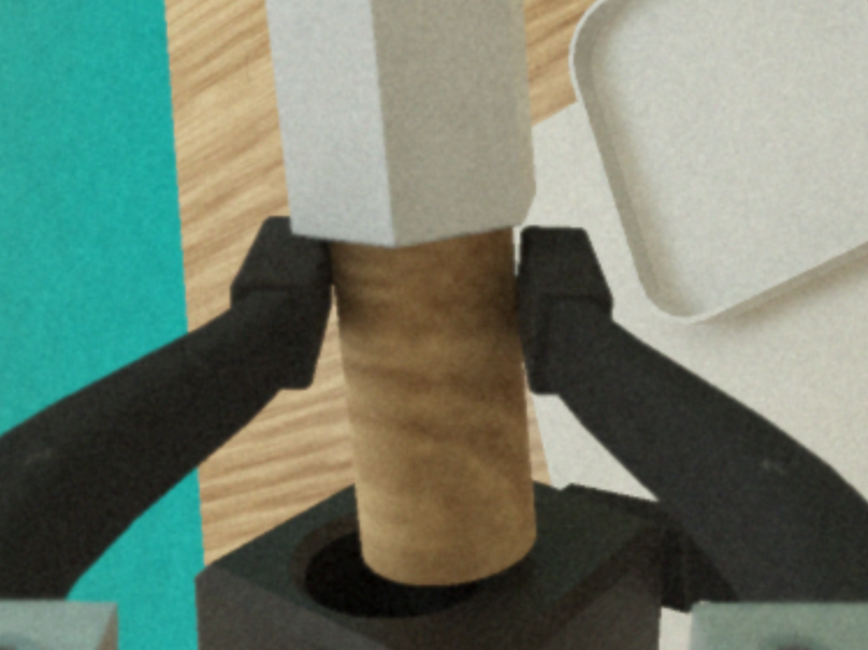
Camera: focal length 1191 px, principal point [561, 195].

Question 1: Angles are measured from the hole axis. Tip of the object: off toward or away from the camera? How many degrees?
Toward, 2.4°

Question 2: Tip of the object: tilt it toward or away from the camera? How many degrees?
Away, 2.4°

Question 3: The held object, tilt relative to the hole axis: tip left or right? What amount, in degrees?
Right, 5.2°

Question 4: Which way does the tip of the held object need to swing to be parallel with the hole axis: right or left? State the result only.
Left

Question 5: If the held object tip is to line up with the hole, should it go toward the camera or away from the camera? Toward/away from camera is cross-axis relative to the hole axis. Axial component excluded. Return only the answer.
Toward

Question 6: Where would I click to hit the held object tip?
[449, 538]

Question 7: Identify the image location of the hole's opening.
[395, 557]

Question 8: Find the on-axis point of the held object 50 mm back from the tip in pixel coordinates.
[418, 194]

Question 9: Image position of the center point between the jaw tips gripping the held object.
[426, 268]

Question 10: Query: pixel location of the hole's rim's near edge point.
[393, 609]

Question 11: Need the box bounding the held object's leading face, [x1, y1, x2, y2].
[363, 498, 535, 585]

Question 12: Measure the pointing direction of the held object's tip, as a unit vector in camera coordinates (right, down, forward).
[0.06, 0.97, 0.21]

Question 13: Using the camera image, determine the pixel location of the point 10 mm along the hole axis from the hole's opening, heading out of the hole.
[395, 493]

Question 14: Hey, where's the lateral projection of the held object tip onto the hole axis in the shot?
[395, 544]

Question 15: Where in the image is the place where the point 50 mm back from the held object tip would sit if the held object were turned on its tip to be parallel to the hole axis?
[453, 196]

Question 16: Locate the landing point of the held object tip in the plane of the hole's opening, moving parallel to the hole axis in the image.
[449, 552]
